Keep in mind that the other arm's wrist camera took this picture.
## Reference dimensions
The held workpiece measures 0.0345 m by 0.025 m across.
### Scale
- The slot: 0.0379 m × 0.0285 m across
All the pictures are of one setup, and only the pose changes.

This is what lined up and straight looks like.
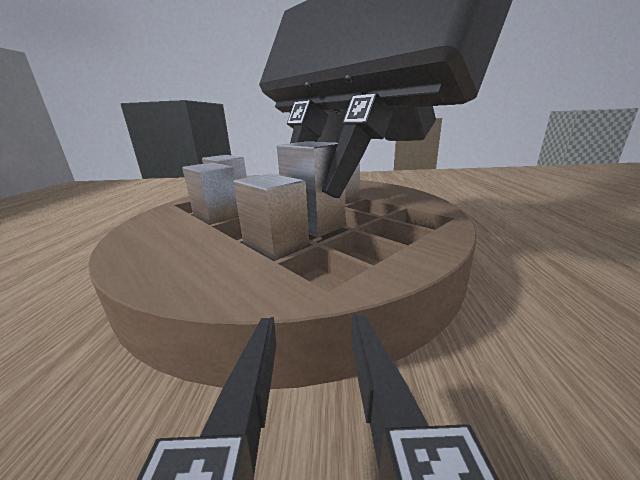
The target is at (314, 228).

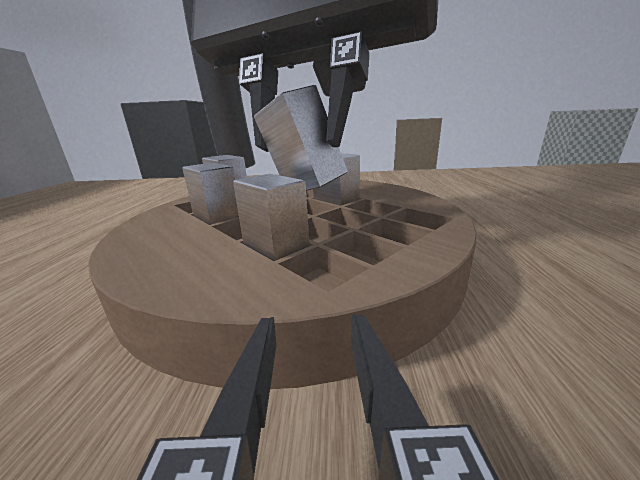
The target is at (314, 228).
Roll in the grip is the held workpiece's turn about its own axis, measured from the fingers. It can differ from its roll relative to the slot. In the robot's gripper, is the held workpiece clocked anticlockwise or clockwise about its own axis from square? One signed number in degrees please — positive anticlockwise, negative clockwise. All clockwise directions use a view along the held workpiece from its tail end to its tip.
-24
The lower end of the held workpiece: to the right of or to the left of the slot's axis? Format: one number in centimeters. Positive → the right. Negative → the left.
0.33
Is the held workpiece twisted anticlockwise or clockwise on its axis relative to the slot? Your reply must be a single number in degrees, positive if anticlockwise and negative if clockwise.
0
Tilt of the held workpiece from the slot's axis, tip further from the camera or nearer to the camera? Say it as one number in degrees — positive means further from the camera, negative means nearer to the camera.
-6

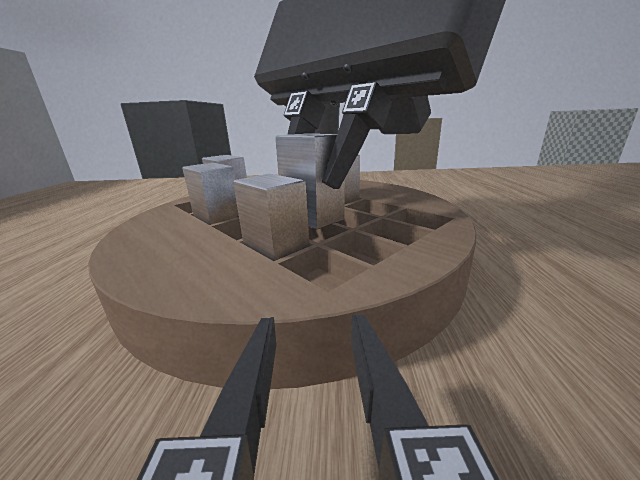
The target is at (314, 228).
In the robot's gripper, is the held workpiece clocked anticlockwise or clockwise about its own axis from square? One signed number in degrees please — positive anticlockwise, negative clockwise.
0
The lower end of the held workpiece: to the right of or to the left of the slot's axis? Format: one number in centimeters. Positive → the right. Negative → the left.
-0.10
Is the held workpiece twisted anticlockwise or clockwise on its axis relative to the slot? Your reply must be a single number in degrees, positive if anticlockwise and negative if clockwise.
2
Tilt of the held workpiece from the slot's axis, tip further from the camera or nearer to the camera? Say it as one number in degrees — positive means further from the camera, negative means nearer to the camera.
-1

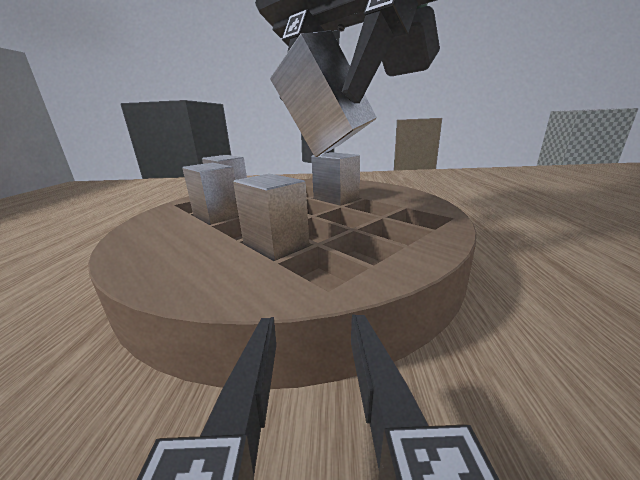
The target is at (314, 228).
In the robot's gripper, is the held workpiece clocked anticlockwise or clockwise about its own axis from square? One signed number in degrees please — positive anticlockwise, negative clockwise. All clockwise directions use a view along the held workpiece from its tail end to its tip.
3
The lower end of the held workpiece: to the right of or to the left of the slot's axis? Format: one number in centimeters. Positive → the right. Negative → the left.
2.13
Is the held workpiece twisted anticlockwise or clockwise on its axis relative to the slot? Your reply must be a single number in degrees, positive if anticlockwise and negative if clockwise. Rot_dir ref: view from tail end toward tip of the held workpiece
4
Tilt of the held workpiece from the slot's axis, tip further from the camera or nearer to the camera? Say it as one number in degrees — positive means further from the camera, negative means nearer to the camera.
-11

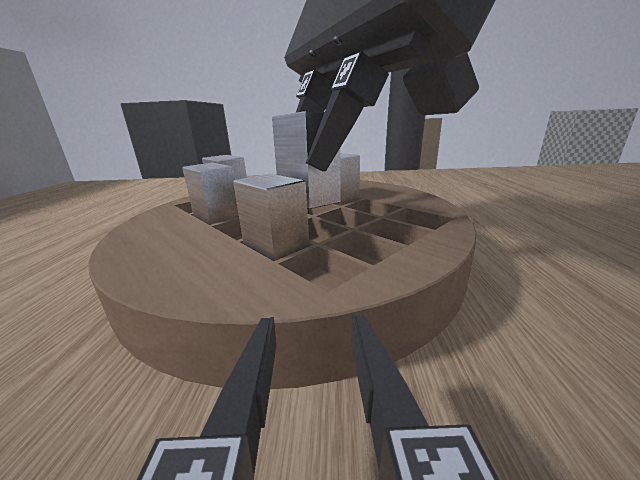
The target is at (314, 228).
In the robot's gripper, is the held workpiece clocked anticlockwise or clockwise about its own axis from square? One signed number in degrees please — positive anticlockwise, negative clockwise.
17
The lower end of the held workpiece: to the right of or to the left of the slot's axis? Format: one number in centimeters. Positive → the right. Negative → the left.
-0.28
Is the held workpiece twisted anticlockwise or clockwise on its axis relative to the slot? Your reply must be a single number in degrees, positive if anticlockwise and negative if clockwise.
-3
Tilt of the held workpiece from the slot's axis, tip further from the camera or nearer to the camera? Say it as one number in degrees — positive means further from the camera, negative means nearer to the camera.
-4
